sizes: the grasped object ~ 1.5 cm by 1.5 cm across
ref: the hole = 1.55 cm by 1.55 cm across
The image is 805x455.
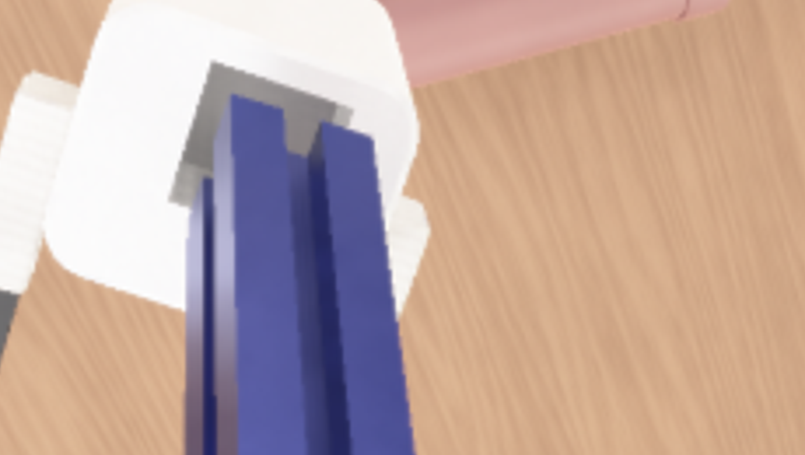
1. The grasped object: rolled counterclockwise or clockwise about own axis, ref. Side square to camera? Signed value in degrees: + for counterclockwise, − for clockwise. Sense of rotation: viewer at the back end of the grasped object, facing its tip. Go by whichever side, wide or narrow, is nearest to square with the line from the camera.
-21
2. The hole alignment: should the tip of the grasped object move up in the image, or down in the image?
Up
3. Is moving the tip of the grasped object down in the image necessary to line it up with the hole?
No
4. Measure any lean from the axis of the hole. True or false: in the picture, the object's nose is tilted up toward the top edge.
True
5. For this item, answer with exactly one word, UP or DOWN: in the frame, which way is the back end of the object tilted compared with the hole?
DOWN
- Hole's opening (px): (260, 155)
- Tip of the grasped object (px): (278, 179)
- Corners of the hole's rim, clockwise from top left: (211, 59), (355, 108), (307, 248), (166, 201)
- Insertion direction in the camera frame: [-0.04, -0.41, 0.91]
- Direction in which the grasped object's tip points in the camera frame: [-0.06, -0.62, 0.78]
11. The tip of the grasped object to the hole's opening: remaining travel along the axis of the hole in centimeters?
Hard to tell from nearly end-on: probably 0 to 1.5 cm. A side view would settle it.
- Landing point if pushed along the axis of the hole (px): (278, 167)
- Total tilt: 14°
